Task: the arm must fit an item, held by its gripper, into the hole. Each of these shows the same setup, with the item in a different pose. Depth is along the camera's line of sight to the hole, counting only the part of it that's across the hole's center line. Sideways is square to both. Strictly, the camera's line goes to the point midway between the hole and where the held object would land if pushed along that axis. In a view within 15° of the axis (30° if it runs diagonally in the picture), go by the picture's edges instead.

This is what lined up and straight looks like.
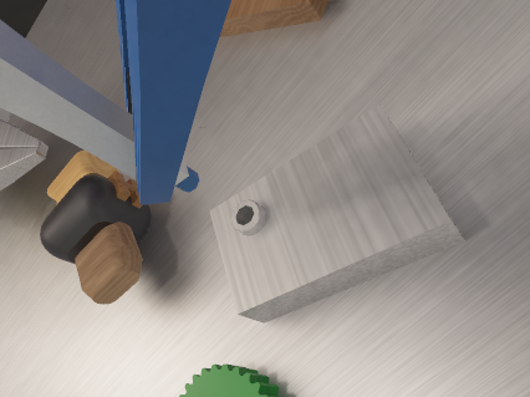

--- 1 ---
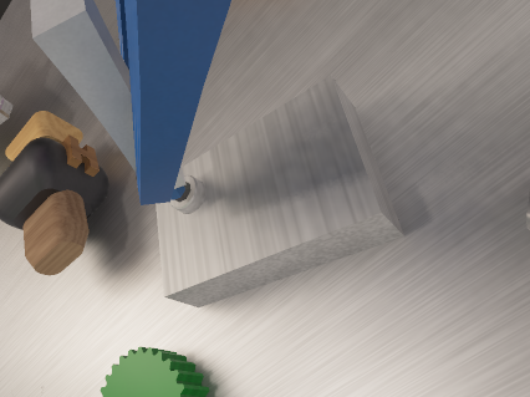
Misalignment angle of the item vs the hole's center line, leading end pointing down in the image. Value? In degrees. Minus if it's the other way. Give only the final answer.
16
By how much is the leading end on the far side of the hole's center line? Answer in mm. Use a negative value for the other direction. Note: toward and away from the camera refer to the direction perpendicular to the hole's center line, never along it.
-2
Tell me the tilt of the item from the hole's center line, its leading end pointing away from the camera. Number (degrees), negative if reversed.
15
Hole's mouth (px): (181, 191)

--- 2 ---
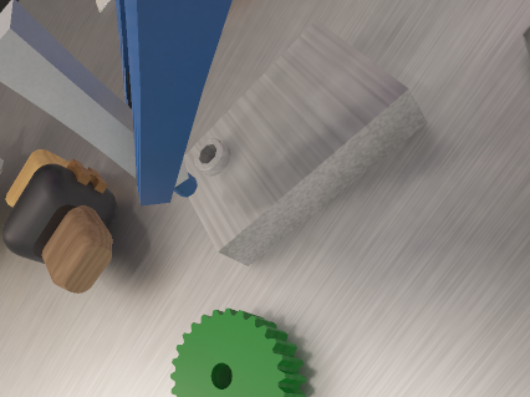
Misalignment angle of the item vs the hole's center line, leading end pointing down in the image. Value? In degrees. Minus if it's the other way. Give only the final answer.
6
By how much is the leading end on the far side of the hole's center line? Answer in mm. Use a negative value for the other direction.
-13
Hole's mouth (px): (207, 154)

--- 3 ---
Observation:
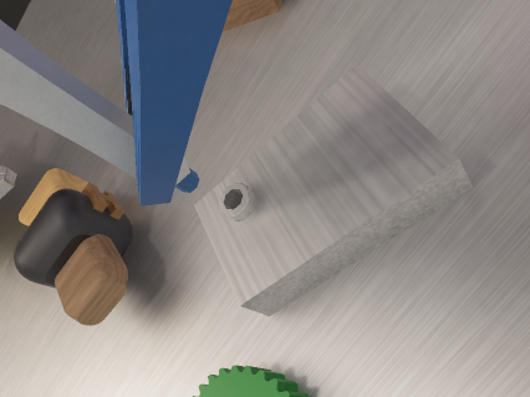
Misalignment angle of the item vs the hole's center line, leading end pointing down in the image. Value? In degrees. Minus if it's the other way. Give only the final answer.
1
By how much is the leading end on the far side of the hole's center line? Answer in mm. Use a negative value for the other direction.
2
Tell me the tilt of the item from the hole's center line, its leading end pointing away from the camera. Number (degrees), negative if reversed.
0
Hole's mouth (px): (233, 199)
